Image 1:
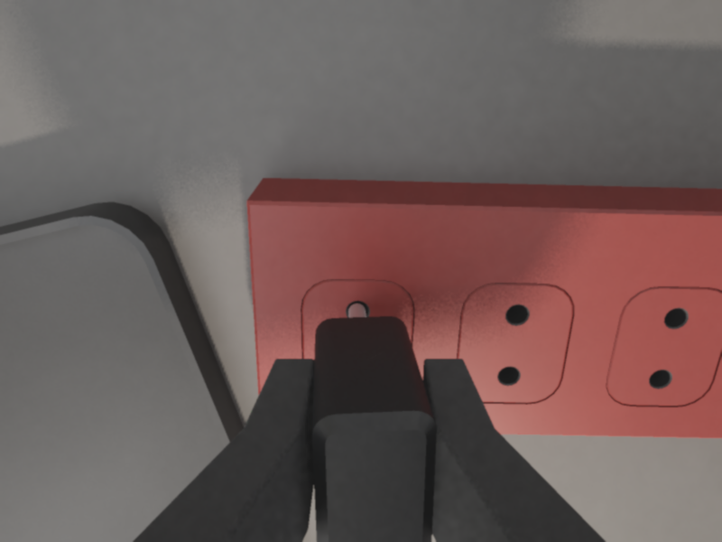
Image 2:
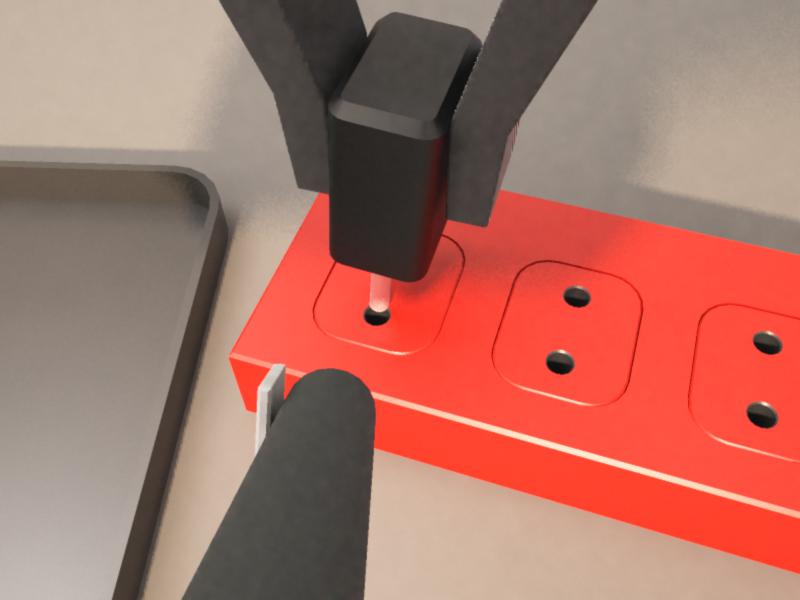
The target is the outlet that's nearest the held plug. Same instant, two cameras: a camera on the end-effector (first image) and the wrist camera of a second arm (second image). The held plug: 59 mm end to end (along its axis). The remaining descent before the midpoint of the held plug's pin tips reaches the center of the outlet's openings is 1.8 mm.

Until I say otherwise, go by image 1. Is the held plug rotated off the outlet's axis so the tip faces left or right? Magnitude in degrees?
Left, 4°
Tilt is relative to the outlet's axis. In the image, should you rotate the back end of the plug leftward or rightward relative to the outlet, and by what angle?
Leftward, 4°
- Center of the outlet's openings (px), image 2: x=390, y=283
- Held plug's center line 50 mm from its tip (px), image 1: x=371, y=468
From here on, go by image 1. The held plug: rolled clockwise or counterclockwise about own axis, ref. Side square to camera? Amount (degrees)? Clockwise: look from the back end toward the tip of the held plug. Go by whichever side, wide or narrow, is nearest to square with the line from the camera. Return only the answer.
Clockwise, 5°
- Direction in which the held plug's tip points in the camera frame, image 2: [-0.07, 0.62, 0.78]
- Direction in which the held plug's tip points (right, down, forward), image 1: [-0.07, -0.35, 0.93]
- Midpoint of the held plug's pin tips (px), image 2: x=391, y=275
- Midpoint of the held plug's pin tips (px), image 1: x=357, y=342
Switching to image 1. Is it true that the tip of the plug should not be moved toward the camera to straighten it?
No
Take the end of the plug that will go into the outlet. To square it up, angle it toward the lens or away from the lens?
Toward the lens
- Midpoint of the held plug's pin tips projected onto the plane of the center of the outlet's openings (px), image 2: x=392, y=280
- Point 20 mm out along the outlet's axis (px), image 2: x=387, y=225
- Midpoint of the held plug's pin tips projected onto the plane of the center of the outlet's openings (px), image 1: x=357, y=339
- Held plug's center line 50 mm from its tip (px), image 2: x=406, y=102
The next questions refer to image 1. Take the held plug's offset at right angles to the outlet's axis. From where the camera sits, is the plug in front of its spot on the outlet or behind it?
in front
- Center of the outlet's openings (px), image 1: x=357, y=343
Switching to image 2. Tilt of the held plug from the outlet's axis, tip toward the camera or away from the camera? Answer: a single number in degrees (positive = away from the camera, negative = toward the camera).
-1
